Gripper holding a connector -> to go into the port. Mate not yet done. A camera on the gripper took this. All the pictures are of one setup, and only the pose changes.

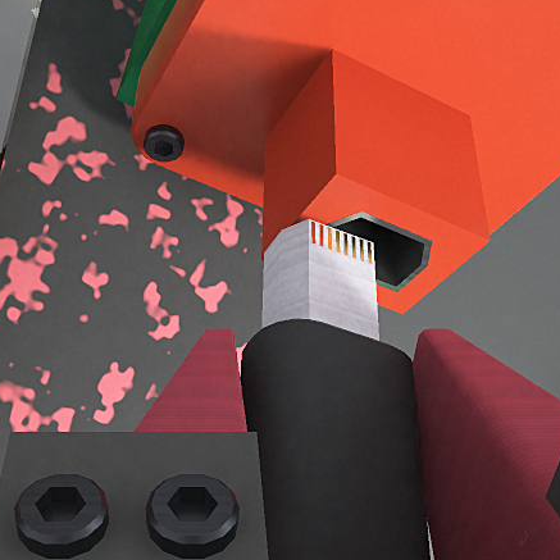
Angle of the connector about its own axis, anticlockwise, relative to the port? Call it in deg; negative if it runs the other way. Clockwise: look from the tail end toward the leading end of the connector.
2.7
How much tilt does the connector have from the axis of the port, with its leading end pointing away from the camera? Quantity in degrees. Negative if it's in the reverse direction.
0.0

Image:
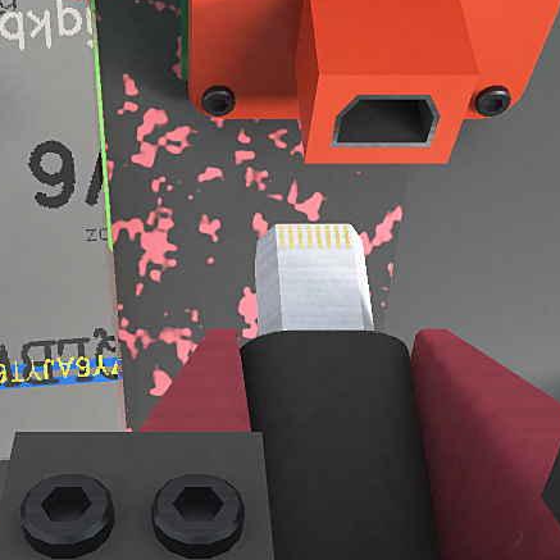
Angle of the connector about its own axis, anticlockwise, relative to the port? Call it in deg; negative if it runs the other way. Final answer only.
0.0
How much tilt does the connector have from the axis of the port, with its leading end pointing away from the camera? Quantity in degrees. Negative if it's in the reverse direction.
0.0
